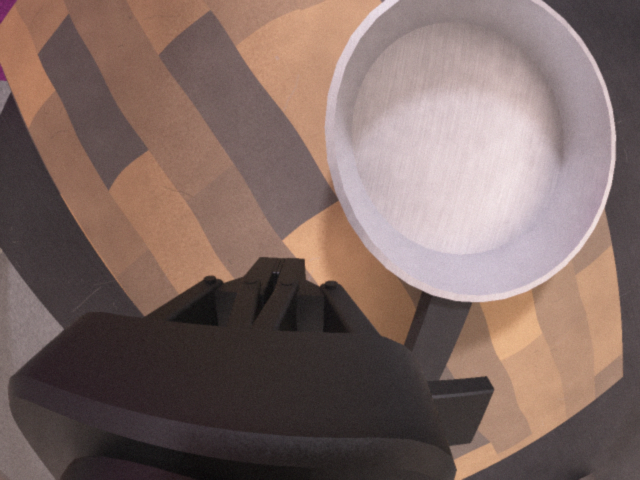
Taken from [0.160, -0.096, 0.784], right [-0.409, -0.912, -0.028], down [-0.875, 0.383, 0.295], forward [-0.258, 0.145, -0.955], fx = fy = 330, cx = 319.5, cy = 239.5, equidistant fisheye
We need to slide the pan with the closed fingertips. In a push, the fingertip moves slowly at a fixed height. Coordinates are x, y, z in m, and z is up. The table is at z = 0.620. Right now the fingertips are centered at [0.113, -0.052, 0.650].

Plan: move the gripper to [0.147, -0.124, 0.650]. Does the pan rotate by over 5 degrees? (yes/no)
yes
